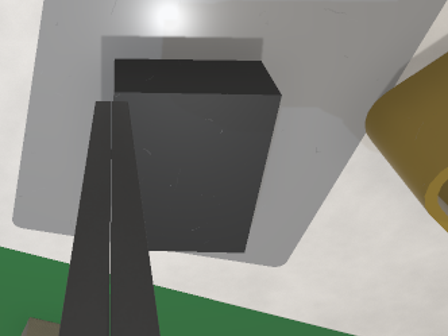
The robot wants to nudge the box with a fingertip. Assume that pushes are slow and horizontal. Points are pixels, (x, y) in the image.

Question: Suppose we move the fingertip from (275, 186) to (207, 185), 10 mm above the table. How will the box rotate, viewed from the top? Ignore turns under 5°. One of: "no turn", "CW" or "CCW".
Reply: CW
